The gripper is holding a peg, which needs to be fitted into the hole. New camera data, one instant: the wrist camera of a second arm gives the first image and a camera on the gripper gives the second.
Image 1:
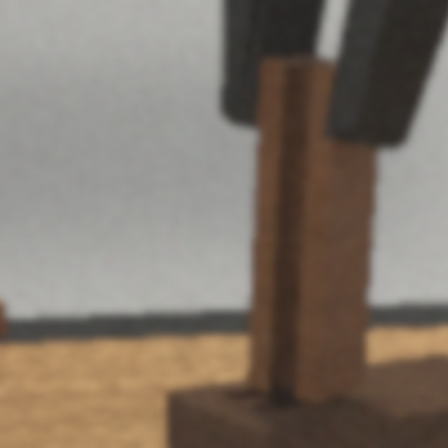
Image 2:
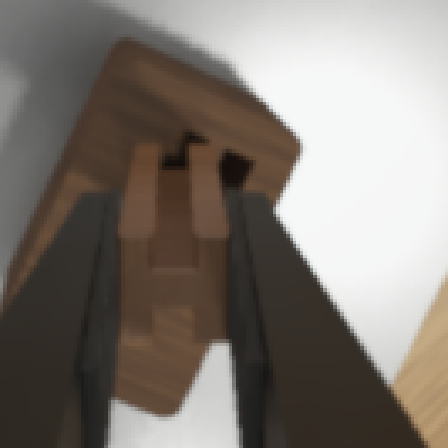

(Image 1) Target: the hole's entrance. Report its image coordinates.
(284, 396)
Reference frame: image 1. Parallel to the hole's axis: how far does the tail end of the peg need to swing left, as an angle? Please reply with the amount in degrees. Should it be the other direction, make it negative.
+3
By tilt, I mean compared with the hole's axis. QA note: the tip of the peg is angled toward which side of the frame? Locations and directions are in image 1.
Left
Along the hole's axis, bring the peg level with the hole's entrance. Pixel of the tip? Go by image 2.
(173, 179)
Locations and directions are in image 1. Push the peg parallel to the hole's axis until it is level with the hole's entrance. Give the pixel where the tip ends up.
(306, 400)
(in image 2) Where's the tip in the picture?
(174, 182)
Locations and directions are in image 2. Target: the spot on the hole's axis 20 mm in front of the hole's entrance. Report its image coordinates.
(214, 218)
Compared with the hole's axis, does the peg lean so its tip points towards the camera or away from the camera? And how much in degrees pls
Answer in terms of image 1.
6° away
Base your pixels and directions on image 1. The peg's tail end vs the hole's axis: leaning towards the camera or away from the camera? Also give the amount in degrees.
6° towards
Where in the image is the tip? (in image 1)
(306, 388)
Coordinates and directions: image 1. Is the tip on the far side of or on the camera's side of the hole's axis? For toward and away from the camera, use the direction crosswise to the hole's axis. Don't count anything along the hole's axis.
Camera's side
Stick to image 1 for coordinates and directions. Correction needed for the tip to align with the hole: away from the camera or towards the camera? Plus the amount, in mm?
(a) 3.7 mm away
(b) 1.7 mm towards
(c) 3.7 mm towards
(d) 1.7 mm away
a
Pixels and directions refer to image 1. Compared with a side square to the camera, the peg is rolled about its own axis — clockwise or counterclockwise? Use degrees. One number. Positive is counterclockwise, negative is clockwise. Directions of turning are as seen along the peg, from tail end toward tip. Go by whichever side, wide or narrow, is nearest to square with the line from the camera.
-33
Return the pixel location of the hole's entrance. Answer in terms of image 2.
(199, 182)
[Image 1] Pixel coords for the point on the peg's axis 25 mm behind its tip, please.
(313, 244)
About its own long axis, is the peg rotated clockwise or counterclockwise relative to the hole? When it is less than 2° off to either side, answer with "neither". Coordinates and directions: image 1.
Counterclockwise
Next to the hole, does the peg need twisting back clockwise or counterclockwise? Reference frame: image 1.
clockwise
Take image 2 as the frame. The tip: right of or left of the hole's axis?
Left
